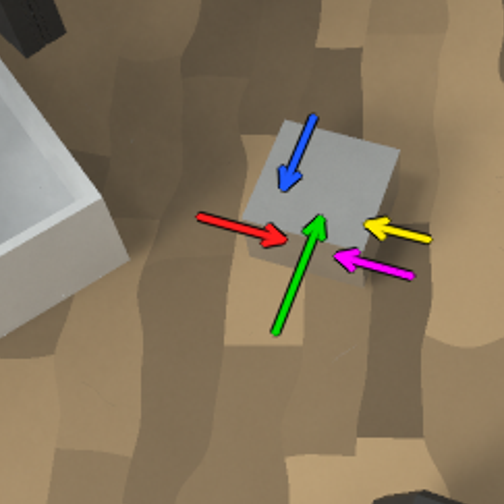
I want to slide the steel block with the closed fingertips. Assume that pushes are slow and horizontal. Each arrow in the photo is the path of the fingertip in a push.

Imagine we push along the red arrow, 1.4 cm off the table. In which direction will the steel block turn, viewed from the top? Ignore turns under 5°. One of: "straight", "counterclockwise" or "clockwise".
counterclockwise
